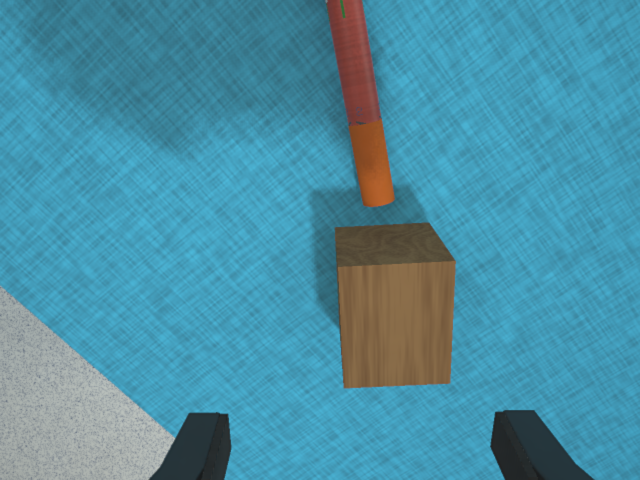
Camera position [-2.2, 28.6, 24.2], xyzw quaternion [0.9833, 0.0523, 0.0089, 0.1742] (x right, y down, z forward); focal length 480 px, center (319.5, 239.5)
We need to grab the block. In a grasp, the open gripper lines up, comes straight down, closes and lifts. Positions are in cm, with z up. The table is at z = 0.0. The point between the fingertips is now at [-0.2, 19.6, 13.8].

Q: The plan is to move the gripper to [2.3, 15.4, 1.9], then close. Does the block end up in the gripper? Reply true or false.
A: true

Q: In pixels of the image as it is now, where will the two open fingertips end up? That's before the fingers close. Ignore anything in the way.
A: [312, 336] and [443, 335]

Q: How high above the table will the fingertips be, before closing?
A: 1.9 cm
